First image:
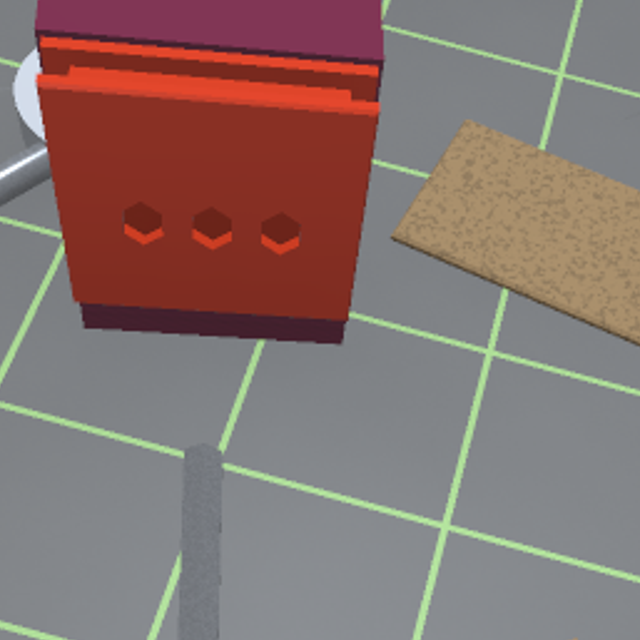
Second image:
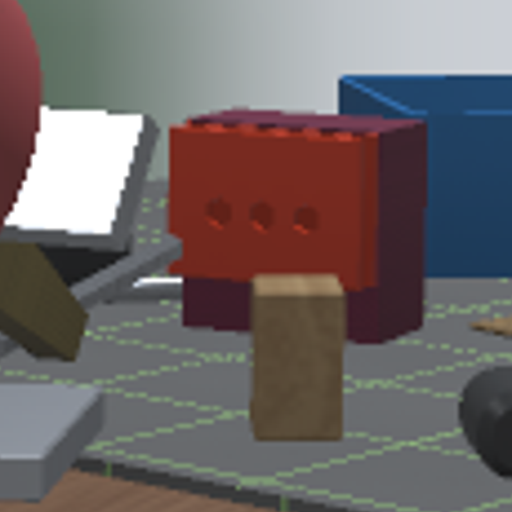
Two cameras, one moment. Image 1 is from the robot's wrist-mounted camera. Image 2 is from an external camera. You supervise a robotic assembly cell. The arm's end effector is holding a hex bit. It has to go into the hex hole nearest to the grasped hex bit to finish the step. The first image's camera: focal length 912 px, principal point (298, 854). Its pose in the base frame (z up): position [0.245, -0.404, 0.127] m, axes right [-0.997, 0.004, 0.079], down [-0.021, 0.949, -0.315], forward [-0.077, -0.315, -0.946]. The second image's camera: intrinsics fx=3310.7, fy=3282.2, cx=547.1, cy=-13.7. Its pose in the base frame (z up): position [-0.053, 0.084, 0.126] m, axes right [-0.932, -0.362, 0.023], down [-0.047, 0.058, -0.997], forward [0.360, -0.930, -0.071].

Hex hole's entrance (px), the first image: (212, 228)
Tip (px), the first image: (203, 455)
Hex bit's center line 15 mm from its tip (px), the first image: (200, 556)
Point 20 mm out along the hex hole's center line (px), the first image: (208, 332)
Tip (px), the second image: (171, 247)
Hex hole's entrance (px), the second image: (262, 216)
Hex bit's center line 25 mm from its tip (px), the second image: (110, 281)
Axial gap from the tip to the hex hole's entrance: 40.1 mm
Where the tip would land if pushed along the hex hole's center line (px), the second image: (261, 222)
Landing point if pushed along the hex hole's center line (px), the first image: (211, 237)

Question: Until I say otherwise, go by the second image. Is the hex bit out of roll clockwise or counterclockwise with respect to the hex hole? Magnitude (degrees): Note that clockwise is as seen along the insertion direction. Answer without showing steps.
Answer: 0.3° clockwise

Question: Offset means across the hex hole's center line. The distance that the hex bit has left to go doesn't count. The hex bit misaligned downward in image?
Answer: Yes

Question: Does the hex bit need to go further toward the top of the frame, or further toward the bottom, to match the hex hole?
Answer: Further toward the top

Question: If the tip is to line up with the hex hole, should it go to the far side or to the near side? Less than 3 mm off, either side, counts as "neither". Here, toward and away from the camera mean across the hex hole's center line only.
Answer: neither

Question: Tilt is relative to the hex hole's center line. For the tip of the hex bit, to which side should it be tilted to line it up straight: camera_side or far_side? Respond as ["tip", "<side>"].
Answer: ["tip", "far_side"]

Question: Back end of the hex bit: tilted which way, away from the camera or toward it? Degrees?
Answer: Away from the camera, 2.3°

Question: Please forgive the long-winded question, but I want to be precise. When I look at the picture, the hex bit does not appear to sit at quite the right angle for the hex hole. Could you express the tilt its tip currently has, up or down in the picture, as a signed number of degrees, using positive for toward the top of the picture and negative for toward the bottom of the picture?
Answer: +7.0°

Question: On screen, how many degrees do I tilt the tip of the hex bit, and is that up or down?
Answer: 7.0°, down

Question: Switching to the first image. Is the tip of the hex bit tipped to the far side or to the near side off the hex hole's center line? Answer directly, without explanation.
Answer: Near side
